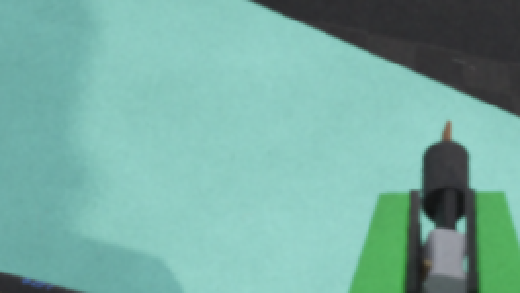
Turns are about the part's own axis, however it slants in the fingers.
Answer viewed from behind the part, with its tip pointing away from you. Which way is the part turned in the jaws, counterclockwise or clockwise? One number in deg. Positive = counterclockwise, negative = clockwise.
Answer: -18
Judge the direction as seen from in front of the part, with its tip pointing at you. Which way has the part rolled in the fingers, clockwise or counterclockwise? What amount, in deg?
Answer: counterclockwise, 18°
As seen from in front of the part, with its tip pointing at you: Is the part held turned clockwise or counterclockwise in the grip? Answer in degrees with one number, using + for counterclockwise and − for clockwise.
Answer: 18
